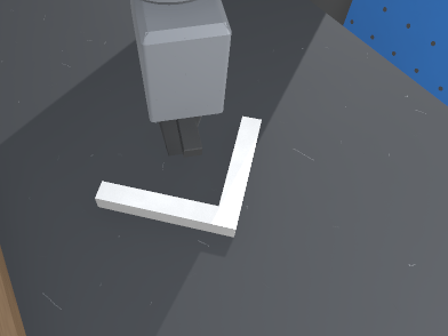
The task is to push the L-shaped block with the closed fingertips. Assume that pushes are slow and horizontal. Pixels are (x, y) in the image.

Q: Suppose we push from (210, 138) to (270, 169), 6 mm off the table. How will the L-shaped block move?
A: It slides, and turns clockwise by about 30° (seen from above).
